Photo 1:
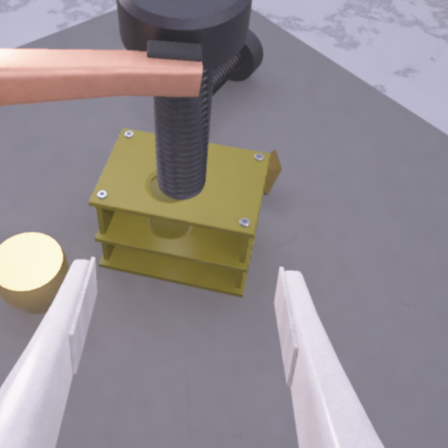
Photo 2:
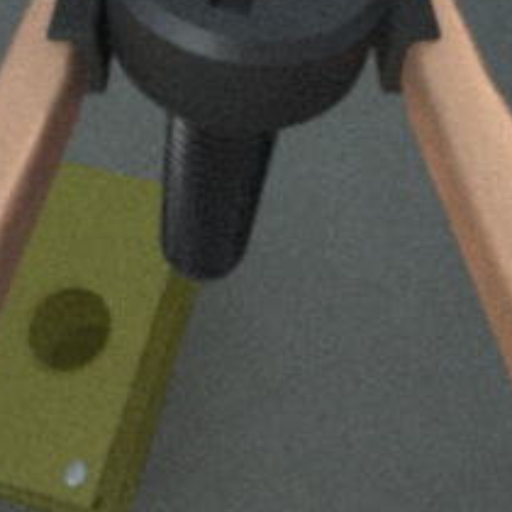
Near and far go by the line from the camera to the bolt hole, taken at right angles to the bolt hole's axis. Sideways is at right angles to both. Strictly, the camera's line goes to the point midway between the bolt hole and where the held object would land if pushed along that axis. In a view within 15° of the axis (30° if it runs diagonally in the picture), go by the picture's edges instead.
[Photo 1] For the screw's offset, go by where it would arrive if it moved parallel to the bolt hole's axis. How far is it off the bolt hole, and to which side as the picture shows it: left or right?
5.0 mm to the right

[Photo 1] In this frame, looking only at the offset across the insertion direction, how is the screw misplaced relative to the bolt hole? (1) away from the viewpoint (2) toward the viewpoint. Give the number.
2

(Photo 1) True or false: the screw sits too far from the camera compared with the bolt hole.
False

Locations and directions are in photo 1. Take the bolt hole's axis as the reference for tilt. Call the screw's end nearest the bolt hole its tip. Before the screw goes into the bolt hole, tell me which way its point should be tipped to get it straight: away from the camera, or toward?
Toward

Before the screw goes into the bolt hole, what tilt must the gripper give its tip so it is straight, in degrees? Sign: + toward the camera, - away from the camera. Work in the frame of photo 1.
+7°

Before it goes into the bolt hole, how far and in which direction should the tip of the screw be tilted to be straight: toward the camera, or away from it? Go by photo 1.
7° toward the camera
